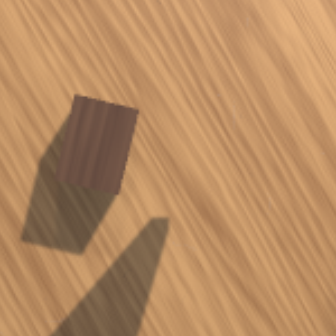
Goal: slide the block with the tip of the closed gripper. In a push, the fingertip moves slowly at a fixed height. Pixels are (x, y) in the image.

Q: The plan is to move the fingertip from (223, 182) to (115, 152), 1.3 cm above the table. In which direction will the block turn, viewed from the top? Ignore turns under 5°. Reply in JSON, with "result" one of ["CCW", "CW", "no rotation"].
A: {"result": "no rotation"}
